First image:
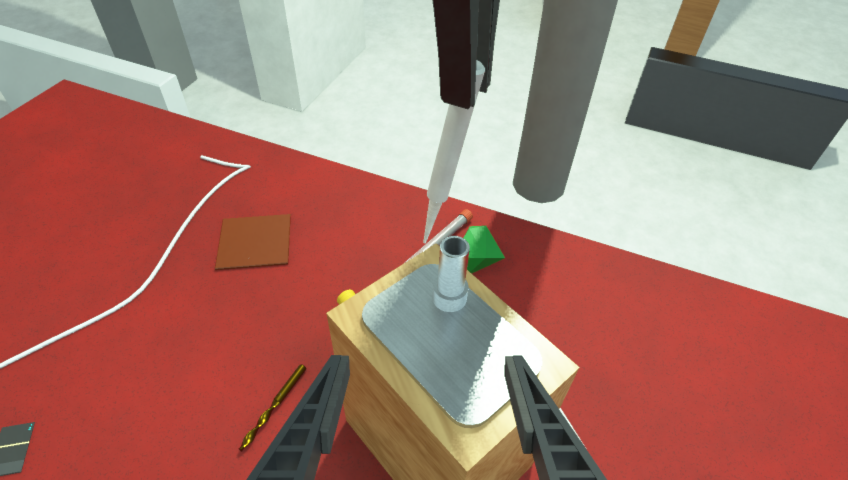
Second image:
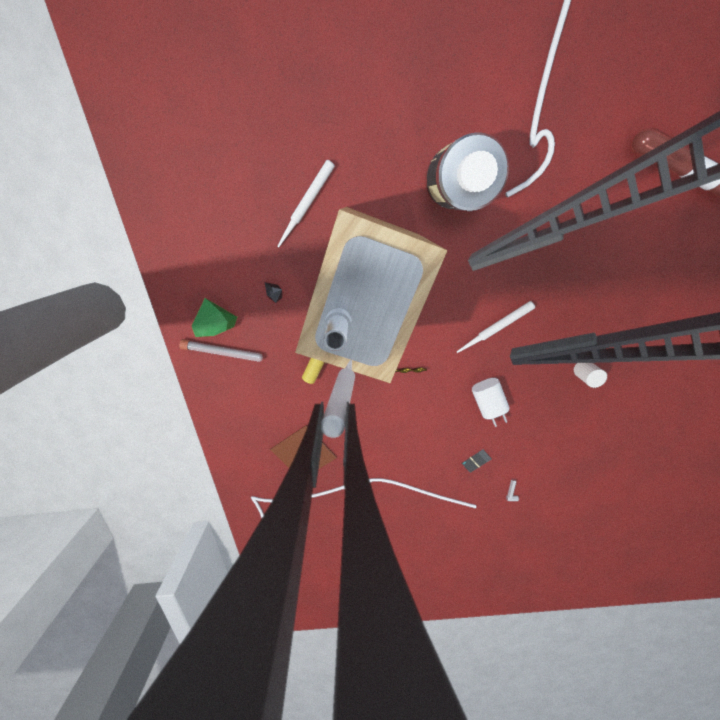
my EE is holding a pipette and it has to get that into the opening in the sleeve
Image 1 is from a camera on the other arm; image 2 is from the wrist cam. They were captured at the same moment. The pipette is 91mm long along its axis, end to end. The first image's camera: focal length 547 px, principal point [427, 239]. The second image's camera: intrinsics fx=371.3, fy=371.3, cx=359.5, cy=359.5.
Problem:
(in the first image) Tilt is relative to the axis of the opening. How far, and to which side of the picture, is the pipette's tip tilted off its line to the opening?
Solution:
8.4° to the left

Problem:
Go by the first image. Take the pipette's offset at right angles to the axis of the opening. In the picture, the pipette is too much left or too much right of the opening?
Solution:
Too much left

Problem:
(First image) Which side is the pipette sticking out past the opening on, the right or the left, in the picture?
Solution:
left

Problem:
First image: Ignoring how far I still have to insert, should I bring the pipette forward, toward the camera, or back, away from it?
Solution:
I should bring it back.

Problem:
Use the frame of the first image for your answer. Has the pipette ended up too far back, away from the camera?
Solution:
No
